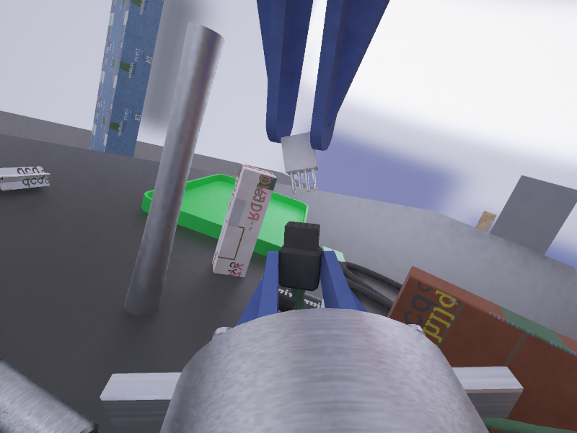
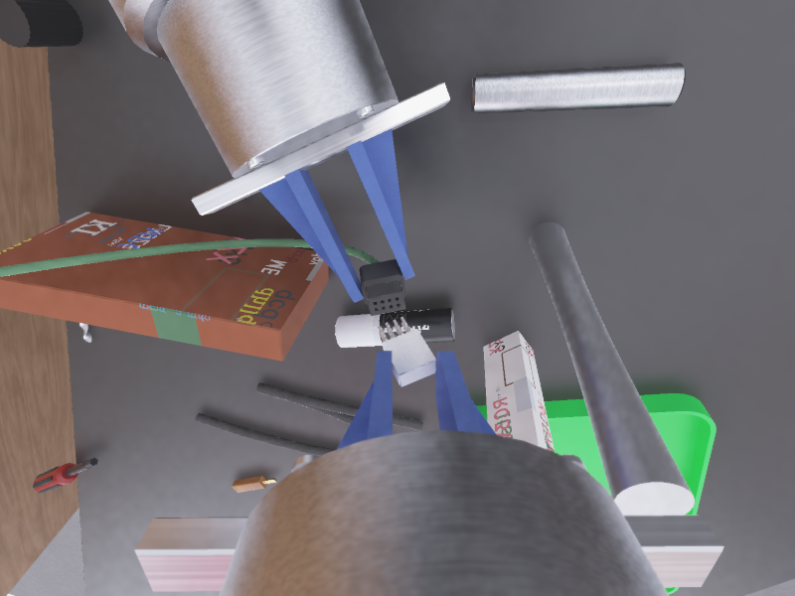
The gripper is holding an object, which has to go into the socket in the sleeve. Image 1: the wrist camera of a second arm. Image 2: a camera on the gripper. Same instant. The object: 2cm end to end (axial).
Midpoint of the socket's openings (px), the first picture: (302, 224)
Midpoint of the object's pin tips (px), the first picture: (304, 191)
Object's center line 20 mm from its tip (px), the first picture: (297, 137)
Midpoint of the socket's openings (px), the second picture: (386, 304)
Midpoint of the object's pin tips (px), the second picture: (390, 324)
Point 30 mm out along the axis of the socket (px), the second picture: (398, 361)
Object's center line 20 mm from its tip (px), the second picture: (418, 373)
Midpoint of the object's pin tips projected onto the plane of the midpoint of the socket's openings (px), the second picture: (386, 304)
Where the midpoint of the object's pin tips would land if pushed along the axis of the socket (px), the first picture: (302, 224)

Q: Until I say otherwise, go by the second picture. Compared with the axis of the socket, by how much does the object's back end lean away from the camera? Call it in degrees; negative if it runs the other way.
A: 14

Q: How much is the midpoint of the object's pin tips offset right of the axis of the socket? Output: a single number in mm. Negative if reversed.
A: 0

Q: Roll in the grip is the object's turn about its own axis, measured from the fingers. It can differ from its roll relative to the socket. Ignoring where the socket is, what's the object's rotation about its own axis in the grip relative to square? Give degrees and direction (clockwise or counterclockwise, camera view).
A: 7° counterclockwise

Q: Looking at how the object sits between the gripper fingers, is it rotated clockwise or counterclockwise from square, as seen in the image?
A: Counterclockwise

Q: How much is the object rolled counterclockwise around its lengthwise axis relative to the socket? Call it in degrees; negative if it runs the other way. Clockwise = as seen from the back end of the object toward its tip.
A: 0

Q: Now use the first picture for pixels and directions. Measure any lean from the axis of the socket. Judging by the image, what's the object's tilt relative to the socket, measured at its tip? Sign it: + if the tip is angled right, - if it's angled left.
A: 12°

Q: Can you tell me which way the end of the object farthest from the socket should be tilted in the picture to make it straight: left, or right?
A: Right
